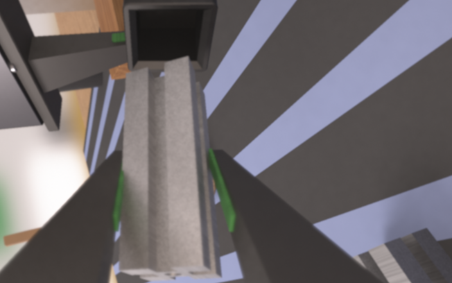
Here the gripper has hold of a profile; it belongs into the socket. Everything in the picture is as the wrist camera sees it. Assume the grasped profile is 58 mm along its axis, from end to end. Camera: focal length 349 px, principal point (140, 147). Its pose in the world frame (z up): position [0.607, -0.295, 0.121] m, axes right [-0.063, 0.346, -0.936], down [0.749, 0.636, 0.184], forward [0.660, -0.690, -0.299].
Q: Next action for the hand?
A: Tilt the profile's rear end 4° to the near side, pivoting on its tip. Twist it 21° clockwise, as seen from its rear end. Move the profile 0.6 mm right and 6.2 mm to the near side. Then guide it straight in.
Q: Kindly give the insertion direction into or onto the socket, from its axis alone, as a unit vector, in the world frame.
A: [-0.28, -0.89, -0.35]
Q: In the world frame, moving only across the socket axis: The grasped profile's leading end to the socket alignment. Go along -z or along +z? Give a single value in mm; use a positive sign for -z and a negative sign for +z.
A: -0.8
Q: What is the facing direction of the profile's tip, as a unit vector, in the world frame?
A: [-0.35, -0.88, -0.31]
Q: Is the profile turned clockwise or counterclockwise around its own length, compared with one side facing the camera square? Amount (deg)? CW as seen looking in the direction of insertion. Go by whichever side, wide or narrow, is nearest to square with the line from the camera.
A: 18° counterclockwise
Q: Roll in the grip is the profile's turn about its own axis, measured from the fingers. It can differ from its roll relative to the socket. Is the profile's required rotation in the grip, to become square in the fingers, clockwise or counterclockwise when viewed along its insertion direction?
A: Clockwise
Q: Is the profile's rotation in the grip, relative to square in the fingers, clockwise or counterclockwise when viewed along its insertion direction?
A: Counterclockwise
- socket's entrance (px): (168, 41)
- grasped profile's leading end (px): (166, 84)
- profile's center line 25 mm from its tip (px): (169, 153)
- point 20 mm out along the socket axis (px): (168, 87)
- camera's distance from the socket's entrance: 12.0 cm
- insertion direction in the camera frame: [0.04, -0.85, 0.53]
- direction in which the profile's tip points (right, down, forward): [0.01, -0.88, 0.47]
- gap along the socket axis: 13.0 mm
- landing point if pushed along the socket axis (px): (166, 56)
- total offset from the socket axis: 6.2 mm
